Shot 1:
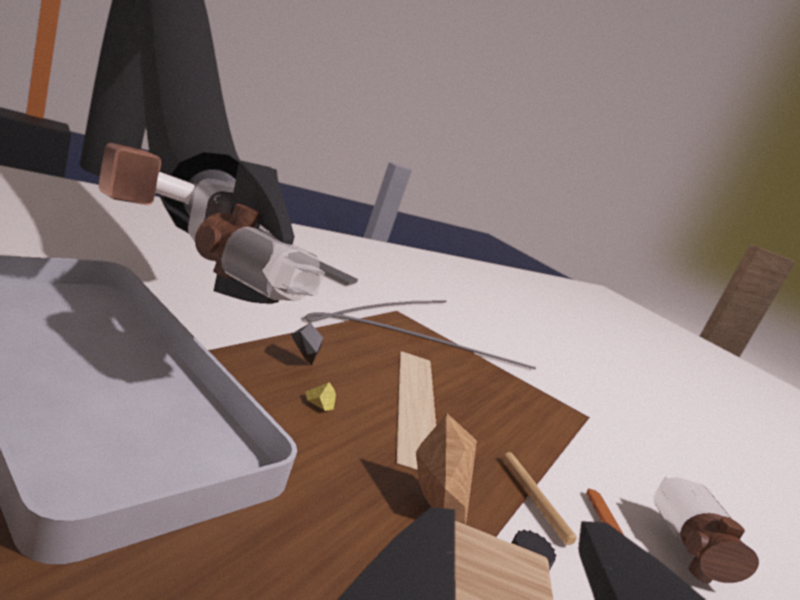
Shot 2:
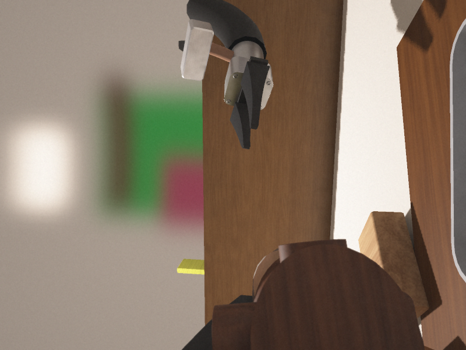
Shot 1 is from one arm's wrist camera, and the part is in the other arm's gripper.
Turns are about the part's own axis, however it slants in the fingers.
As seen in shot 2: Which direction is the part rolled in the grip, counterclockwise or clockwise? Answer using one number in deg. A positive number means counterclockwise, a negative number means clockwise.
9

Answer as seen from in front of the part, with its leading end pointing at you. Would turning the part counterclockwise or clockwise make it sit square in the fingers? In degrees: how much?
9° counterclockwise

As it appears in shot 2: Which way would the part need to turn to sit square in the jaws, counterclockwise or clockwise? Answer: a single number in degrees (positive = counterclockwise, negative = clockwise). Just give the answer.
-9
